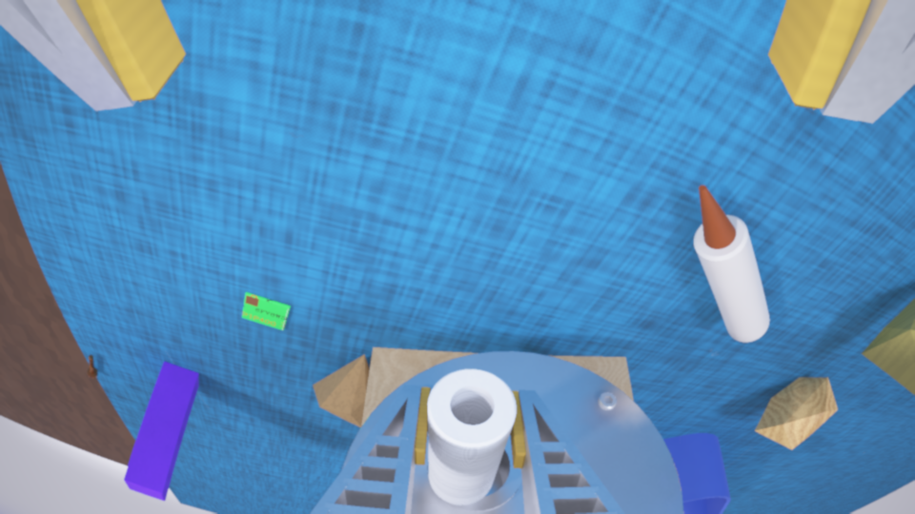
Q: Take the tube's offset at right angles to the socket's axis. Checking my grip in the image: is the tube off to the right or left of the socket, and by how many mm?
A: Left, 3.8 mm
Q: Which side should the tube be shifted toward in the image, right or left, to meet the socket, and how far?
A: Right, 3.8 mm
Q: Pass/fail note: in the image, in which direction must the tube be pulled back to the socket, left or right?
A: Right
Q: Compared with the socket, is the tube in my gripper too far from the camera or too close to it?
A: It's too close to the camera.
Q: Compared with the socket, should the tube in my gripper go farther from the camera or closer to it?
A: It should go farther from the camera.
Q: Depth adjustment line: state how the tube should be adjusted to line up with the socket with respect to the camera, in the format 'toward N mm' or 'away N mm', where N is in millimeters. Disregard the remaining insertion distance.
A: away 4.1 mm
